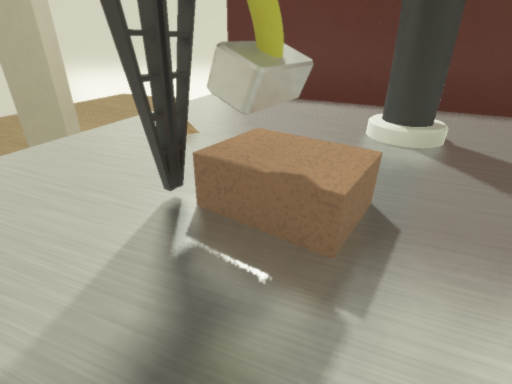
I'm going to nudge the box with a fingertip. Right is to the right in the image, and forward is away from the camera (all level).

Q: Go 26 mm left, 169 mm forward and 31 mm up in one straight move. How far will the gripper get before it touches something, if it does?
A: All the way
